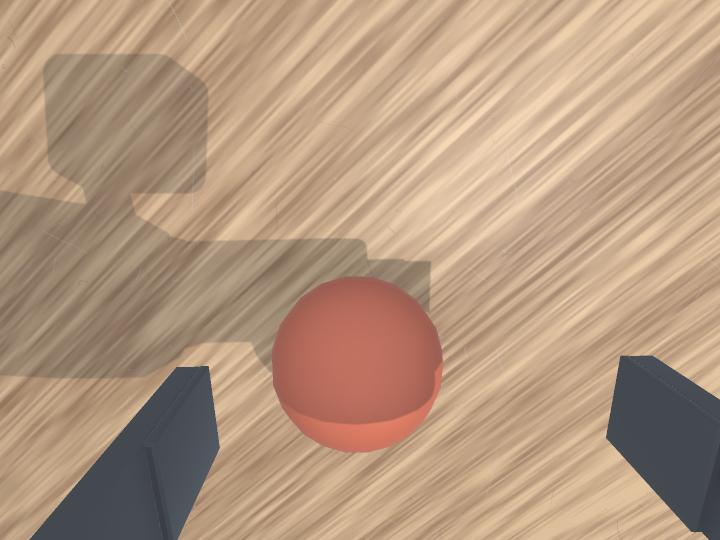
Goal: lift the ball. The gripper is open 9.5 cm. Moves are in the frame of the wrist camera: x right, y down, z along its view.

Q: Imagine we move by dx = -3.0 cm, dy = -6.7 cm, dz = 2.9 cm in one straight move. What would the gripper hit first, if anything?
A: Nothing
